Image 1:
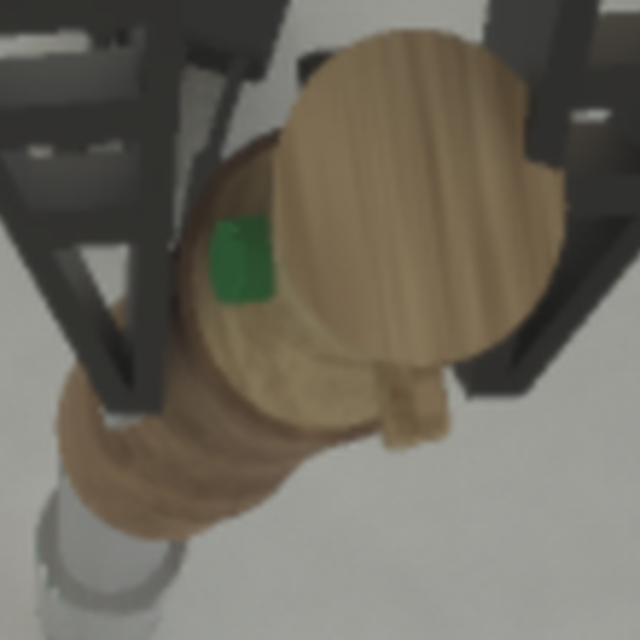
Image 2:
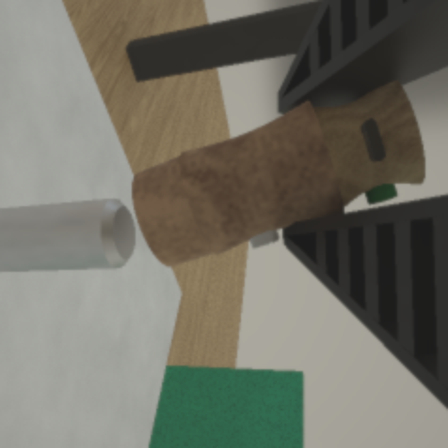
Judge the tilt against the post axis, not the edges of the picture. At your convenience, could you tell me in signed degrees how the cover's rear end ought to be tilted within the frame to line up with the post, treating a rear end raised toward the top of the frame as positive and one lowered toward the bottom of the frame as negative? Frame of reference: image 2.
-15°
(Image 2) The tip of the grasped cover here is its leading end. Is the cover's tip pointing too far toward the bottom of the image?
Yes
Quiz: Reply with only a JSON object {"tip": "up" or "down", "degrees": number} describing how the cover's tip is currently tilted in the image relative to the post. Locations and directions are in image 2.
{"tip": "down", "degrees": 15}
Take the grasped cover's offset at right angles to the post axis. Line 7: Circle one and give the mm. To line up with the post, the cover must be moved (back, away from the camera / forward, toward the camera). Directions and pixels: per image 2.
Forward, toward the camera, 1.1 mm
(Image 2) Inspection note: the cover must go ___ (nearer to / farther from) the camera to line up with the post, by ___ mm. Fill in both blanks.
Nearer to, 1.1 mm
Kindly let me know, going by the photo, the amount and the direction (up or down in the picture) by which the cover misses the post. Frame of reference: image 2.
Up, 2.3 mm
